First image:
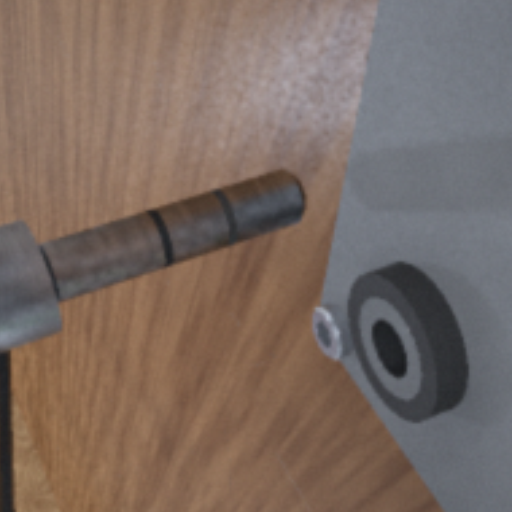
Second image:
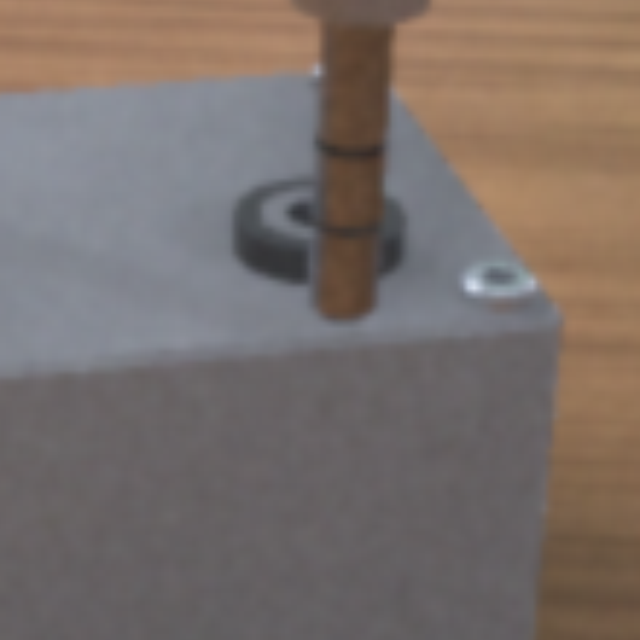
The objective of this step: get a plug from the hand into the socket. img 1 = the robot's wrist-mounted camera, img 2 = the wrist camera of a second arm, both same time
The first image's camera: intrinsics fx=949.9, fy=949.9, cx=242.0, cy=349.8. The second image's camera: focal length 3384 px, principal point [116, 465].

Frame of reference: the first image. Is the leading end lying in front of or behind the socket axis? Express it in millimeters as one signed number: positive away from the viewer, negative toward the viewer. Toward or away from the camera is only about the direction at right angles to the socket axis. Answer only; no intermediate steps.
8.8

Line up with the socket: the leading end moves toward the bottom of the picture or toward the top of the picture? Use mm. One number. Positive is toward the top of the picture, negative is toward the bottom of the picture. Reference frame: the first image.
-19.0

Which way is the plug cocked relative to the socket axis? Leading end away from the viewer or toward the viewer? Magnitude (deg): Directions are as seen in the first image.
0 deg
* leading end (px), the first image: [296, 194]
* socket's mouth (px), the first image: [389, 348]
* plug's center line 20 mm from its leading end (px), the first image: [131, 247]
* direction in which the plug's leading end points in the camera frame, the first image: [0.89, -0.33, 0.31]
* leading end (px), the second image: [341, 312]
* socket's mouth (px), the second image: [319, 214]
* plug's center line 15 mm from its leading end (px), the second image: [350, 160]
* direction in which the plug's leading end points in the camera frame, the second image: [-0.02, 0.87, 0.49]
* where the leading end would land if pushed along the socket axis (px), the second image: [341, 313]
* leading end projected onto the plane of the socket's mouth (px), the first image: [297, 193]

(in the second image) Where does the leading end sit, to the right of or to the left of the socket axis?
right

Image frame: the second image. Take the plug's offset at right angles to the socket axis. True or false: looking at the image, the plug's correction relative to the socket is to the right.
False
